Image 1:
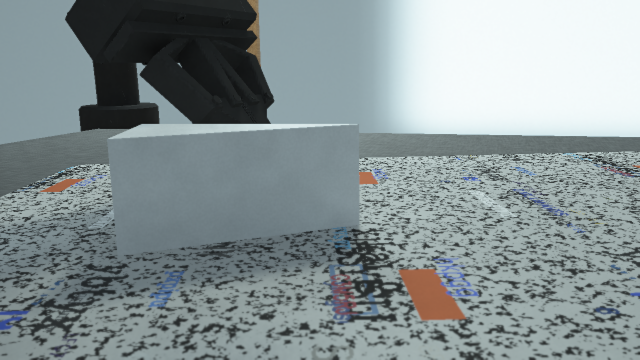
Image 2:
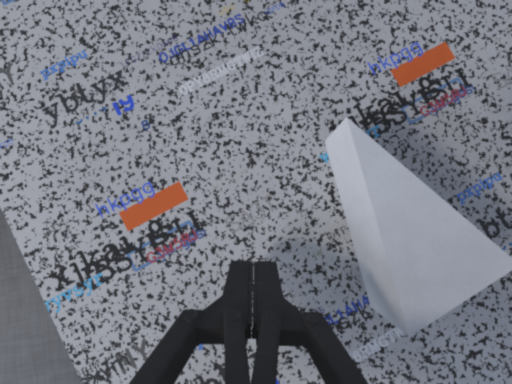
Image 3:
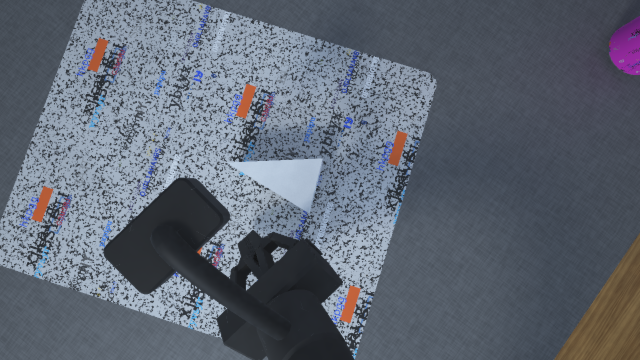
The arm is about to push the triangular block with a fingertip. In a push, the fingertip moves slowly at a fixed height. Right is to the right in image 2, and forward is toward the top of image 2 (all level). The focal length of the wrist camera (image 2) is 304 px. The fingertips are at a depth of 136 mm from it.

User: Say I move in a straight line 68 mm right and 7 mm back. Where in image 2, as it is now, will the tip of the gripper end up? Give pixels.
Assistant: (404, 284)

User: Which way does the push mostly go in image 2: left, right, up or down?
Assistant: right

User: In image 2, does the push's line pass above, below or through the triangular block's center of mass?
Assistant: Below it

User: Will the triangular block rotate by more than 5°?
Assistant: Yes
